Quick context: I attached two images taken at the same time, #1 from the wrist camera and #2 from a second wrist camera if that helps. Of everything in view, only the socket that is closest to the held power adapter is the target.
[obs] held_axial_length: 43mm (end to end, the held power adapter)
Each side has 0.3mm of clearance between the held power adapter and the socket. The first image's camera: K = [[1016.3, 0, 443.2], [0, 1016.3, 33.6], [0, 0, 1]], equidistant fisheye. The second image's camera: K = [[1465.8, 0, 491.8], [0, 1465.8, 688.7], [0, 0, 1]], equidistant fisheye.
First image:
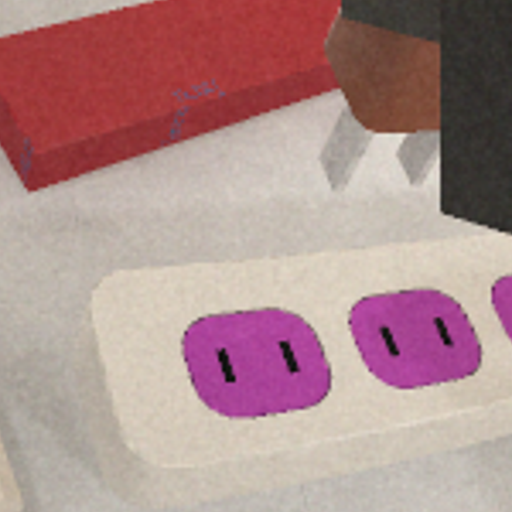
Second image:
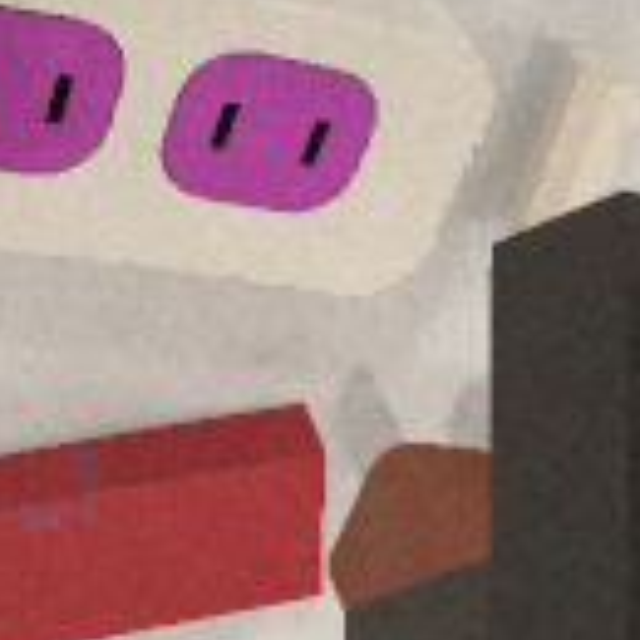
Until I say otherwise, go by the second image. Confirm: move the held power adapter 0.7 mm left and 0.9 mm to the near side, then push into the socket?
No. That move goes the wrong way. Shift the held power adapter 0.7 mm left and 0.9 mm to the far side. Then guide it straight in.
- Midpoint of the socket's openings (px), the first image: (257, 361)
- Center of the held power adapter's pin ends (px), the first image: (369, 173)
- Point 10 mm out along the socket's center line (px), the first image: (273, 334)
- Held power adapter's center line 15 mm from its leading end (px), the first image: (409, 103)
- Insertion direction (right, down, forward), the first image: [-0.40, 0.71, 0.58]
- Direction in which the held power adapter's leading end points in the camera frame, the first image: [-0.40, 0.71, 0.58]
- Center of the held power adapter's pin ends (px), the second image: (406, 394)
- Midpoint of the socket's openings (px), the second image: (270, 134)
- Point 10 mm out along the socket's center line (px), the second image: (288, 172)
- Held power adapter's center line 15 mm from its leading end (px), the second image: (455, 493)
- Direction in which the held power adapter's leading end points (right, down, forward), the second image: [-0.34, -0.74, 0.57]
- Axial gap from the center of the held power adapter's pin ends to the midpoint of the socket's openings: 57.0 mm
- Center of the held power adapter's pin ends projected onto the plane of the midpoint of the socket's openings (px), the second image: (272, 127)
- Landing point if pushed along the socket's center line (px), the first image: (260, 366)
